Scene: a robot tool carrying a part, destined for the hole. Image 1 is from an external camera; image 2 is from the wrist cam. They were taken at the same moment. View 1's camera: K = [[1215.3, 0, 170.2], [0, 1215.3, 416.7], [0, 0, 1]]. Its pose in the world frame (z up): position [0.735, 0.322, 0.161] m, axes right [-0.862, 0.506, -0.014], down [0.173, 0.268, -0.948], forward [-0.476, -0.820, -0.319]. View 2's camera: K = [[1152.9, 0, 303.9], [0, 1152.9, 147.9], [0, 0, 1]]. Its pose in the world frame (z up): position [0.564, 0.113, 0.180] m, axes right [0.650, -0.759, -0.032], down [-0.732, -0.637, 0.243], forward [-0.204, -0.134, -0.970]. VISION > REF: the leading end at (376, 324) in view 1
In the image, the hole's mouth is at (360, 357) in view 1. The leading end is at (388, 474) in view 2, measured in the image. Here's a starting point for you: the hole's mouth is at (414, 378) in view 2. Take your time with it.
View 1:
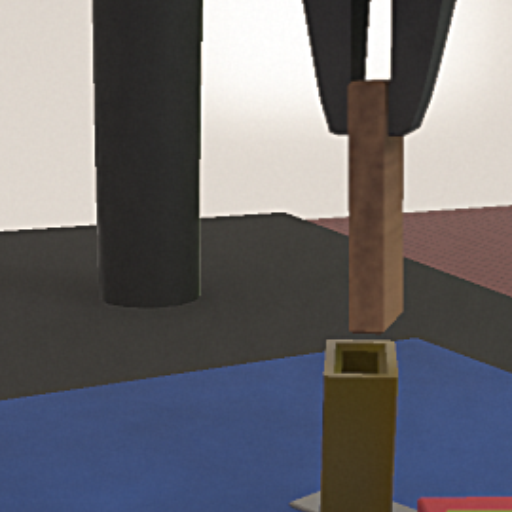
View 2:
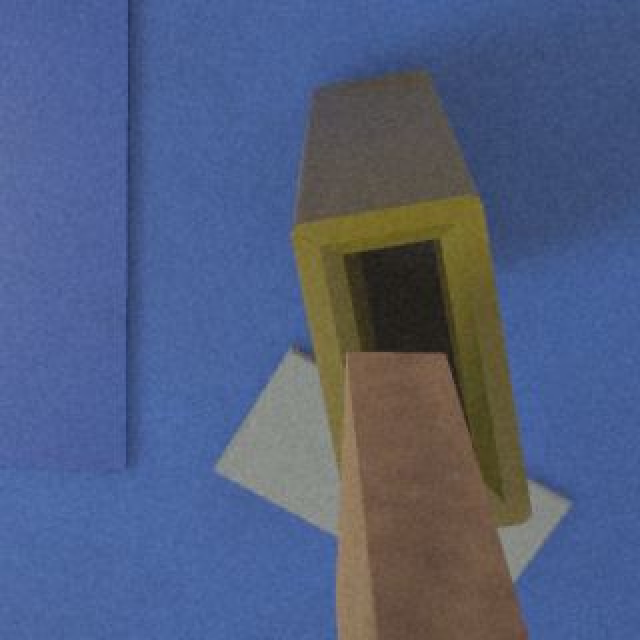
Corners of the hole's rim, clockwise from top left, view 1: (342, 343), (378, 344), (380, 372), (341, 371)
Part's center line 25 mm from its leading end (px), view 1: (376, 232)
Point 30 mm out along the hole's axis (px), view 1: (364, 248)
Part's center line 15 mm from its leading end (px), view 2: (402, 571)
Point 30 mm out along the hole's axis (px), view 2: (438, 548)
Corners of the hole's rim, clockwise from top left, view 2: (342, 261), (441, 244), (483, 490), (389, 504)
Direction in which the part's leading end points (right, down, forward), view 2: [-0.01, -0.27, 0.96]
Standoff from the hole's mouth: 8.0 mm
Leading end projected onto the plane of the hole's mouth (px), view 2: (385, 435)
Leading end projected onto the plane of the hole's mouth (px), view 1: (375, 352)
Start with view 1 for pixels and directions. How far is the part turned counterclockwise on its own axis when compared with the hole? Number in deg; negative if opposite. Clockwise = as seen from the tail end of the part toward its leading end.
-12
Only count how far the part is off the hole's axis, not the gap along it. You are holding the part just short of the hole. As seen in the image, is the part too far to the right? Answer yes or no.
Yes
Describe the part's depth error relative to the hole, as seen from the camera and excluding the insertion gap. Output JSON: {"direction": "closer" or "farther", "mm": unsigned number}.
{"direction": "farther", "mm": 5.8}
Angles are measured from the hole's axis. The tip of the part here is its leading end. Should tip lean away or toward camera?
away
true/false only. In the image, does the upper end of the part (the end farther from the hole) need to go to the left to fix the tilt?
false
